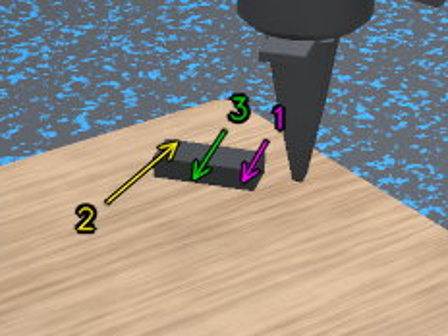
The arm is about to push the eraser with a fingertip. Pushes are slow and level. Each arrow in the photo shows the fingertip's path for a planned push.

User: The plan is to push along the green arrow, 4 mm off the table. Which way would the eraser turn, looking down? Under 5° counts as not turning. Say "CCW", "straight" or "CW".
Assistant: CCW
